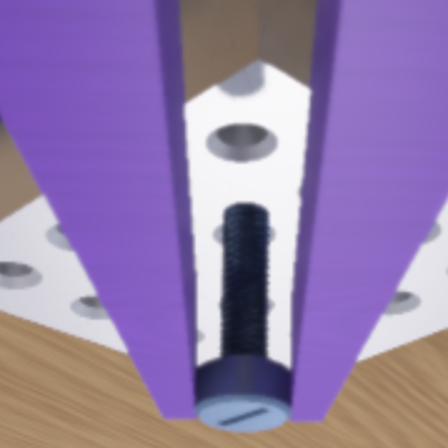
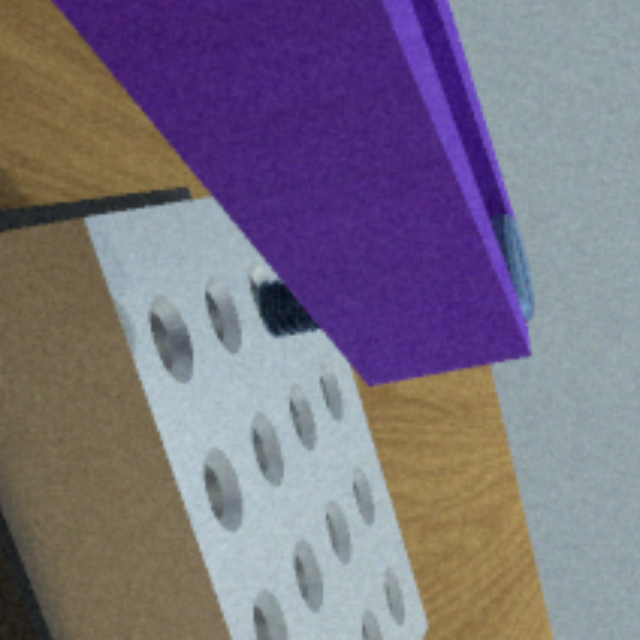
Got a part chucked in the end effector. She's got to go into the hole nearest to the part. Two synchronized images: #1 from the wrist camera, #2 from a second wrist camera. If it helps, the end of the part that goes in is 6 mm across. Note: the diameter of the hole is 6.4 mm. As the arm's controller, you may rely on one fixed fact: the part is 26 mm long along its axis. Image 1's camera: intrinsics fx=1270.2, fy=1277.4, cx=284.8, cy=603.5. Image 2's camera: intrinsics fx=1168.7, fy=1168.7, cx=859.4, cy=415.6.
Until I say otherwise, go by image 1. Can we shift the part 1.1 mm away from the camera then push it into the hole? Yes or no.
Yes. It's already straight, so go ahead.
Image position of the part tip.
(246, 212)
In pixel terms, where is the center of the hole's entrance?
(242, 143)
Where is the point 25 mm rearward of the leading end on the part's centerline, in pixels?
(243, 411)
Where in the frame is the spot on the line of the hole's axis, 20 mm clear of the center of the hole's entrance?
(245, 296)
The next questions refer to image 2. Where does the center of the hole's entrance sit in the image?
(172, 339)
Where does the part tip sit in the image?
(268, 310)
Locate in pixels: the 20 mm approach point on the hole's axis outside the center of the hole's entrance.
(375, 299)
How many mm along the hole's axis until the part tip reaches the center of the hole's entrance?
9.7 mm
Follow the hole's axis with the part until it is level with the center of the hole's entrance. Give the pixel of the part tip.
(167, 330)
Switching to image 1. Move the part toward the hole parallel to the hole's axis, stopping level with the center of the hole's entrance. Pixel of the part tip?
(244, 138)
